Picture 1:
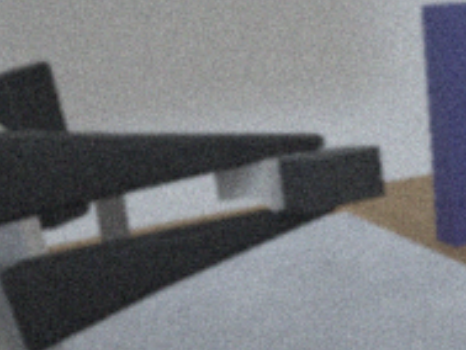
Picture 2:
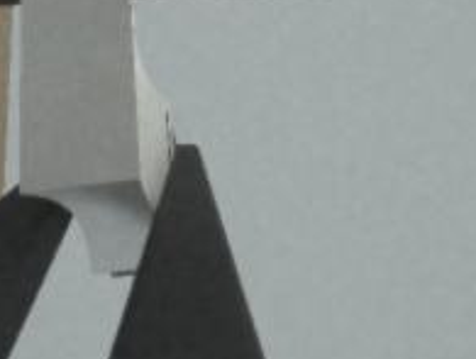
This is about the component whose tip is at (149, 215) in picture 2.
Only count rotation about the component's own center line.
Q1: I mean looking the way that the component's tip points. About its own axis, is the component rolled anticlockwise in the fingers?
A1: yes
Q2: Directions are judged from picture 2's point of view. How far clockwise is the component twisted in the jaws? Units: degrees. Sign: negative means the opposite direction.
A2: -7
